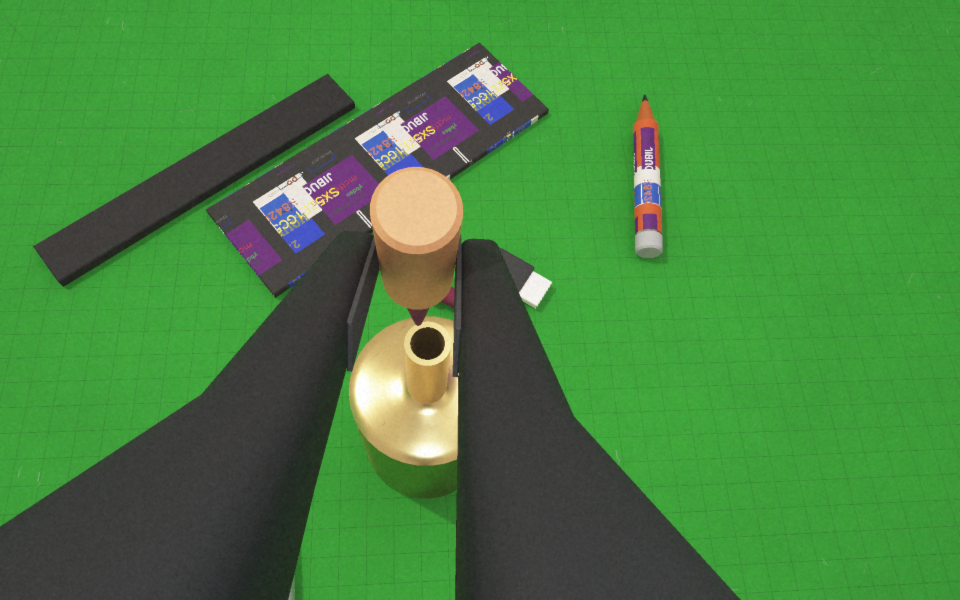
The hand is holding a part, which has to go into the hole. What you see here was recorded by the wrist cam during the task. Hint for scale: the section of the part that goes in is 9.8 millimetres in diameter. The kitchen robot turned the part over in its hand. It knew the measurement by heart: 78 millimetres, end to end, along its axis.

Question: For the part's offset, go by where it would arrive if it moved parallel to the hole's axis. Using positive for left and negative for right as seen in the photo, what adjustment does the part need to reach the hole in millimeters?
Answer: -2.5 mm
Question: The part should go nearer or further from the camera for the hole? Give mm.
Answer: Further, 5.9 mm.
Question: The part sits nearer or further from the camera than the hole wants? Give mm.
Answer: Nearer, 5.9 mm.
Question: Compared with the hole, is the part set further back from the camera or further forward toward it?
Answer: Further forward
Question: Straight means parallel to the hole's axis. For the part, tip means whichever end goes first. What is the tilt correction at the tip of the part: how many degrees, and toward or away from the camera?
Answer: 9.0° toward the camera
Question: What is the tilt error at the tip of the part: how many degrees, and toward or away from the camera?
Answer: 9.0° away from the camera
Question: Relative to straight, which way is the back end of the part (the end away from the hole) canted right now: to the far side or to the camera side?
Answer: Camera side
